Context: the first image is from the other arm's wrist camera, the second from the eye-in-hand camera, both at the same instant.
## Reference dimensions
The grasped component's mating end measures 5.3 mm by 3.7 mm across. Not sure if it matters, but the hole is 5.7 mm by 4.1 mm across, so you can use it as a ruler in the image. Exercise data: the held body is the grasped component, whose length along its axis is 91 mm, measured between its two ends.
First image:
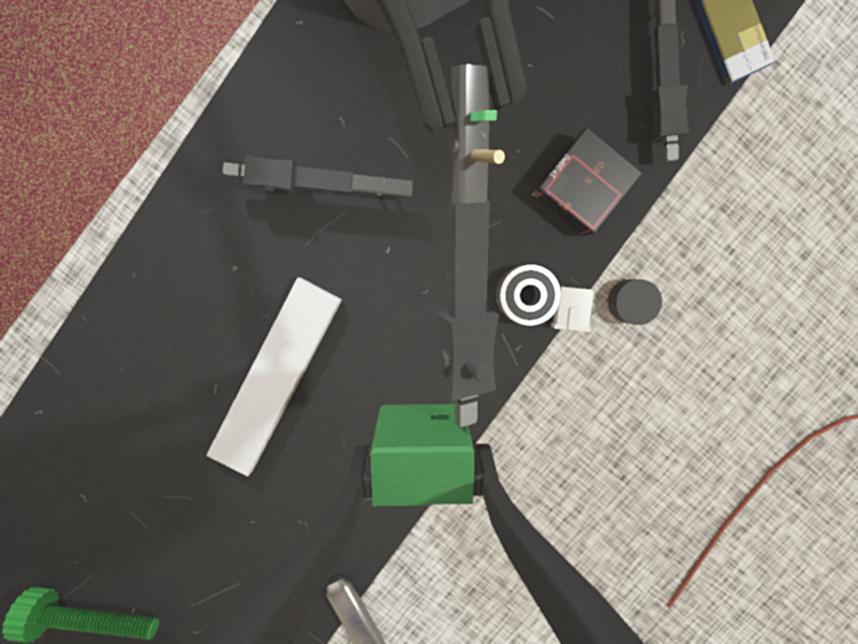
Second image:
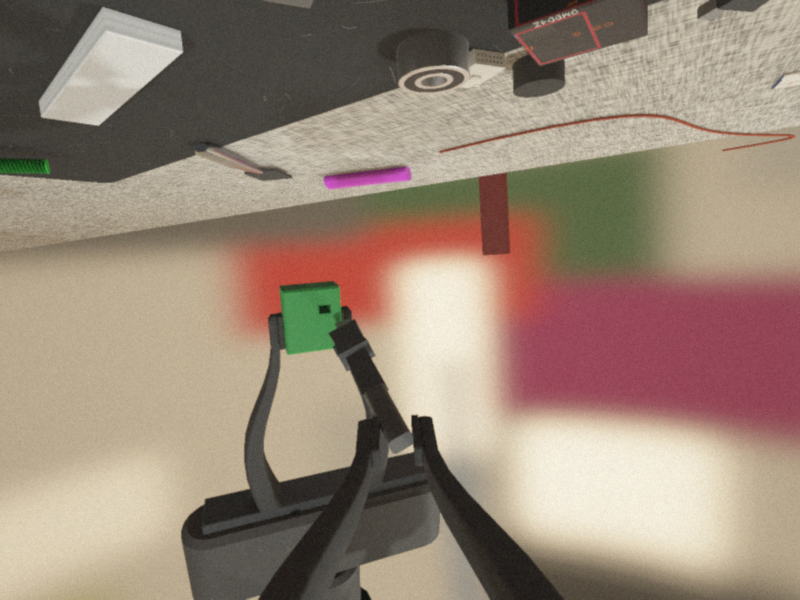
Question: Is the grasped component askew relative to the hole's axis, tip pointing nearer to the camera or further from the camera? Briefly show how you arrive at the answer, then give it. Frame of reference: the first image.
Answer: If it were straight, the grasped component would be seen about 66° from end-on
It's seen about 57° from end-on
Its back end leans 66 - 57 = 9° nearer to the camera, so its tip points further from the camera
Final answer: Further

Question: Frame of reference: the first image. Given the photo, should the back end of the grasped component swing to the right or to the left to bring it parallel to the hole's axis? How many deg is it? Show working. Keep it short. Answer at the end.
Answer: Tip at x=465, y=422
50 mm back along its center line: x=468, y=252
If it were straight, that would be at x=467, y=248
The difference has a component of 0.1 px to the left
At about 3.86 px/mm, that's 0.1 / 3.86 = 0.0 mm
Its back end leans asin(0.0 / 50) = 0° that way
Final answer: 0 degrees

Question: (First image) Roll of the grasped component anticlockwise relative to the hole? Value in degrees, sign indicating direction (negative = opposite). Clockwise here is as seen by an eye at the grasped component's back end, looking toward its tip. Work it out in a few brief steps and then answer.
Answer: Across its tip, its midline runs from x=458, y=424 to x=472, y=420
Matched to the hole, that would run from x=457, y=422 to x=473, y=422
So it's rolled about 24° anticlockwise
Final answer: 24

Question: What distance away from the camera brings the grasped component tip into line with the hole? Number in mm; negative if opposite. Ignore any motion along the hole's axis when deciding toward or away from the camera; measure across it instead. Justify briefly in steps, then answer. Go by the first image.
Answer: The first image: tip at x=465, y=422, hole at x=440, y=416
The second image: tip at x=340, y=323, hole at x=324, y=309
Let g be the gap along the axis, d the offset away from the first image's camera, and s the offset to the right in the first image
s ≈ 7.5 mm
In the first image it looks -1.7 mm out along the axis: 0.92 g + 0.4 d - 0.01 s = -1.7
In the second image it looks 10.4 mm out along the axis: 0.28 g - 0.76 d + 0.59 s = 10.4
Solving: g = 1.4 mm, d = -7.3 mm
Final answer: 7.3

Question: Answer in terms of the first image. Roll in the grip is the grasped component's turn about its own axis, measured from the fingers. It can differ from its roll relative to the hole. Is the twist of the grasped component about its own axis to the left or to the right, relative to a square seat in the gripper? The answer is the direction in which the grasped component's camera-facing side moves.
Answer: Right
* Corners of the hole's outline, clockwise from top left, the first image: x=431, y=413, x=449, y=413, x=450, y=419, x=431, y=419
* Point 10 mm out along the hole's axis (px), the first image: x=440, y=385
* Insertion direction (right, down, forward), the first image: [0.01, 0.98, 0.21]
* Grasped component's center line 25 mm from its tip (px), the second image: x=352, y=346
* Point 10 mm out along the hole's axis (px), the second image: x=328, y=313
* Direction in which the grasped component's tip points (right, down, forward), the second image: [-0.32, -0.35, 0.88]
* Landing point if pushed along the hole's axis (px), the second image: x=340, y=323
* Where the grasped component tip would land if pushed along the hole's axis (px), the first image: x=465, y=426

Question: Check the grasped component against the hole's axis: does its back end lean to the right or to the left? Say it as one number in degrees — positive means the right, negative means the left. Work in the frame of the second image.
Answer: 0

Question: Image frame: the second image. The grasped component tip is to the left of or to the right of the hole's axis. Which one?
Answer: Right
